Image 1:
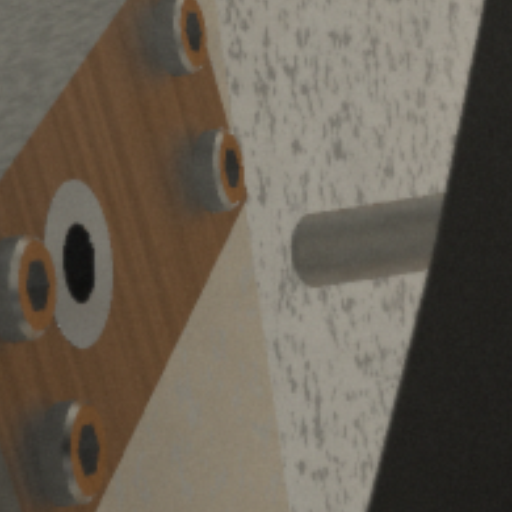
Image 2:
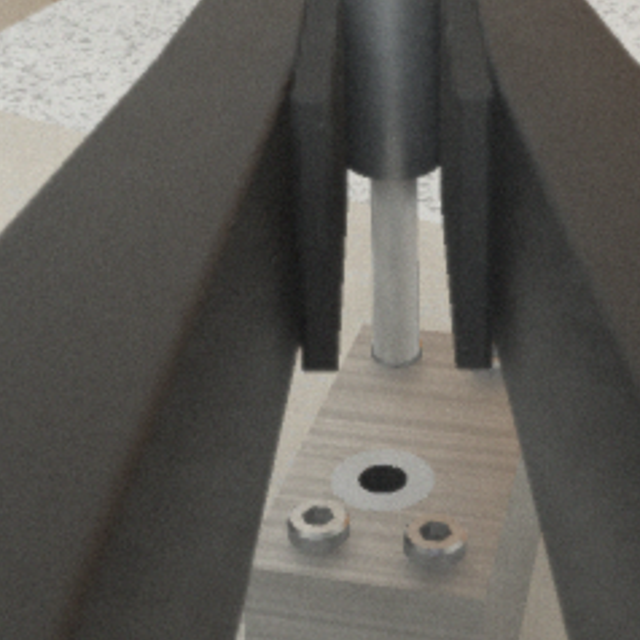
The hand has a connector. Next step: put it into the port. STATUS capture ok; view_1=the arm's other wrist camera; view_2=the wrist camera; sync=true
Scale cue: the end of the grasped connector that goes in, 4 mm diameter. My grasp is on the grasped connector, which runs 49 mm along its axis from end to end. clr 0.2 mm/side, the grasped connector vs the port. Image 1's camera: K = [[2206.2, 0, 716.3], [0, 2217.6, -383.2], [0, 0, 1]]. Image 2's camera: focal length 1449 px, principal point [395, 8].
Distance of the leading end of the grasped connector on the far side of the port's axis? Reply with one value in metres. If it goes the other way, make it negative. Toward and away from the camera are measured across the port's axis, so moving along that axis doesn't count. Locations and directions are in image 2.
0.000
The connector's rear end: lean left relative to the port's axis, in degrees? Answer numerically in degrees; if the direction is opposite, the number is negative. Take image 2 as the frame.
0.0
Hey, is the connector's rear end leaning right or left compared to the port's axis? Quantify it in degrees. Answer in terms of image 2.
0.0 degrees
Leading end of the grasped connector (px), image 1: [299, 252]
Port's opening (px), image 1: [78, 263]
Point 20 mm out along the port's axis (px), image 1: [422, 209]
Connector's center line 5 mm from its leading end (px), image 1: [385, 239]
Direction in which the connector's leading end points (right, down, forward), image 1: [-0.98, 0.18, 0.10]
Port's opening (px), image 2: [383, 479]
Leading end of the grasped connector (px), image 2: [396, 355]
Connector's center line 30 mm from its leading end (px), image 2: [391, 23]
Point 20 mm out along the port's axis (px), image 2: [378, 275]
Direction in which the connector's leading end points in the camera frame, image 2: [0.02, 0.96, 0.28]
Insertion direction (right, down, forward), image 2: [0.02, 0.96, 0.28]
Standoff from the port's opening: 0.013 m
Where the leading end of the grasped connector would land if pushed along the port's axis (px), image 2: [398, 481]
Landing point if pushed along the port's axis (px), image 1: [85, 285]
